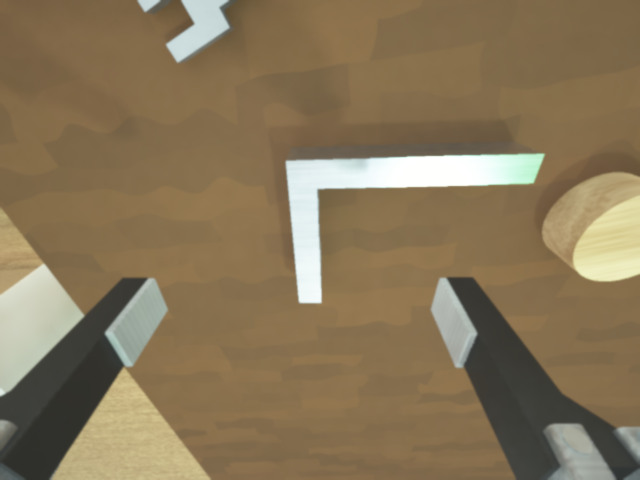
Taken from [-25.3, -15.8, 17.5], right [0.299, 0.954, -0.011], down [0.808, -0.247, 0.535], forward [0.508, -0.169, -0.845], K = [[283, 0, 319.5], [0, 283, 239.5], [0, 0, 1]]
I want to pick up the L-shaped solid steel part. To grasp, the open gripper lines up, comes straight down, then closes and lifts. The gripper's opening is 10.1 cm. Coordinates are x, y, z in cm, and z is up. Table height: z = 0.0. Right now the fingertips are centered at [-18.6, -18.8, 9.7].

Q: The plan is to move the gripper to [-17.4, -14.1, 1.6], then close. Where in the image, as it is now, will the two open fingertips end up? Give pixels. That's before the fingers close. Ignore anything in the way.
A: [305, 198] and [472, 197]

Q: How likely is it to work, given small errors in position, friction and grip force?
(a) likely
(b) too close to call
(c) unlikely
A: c
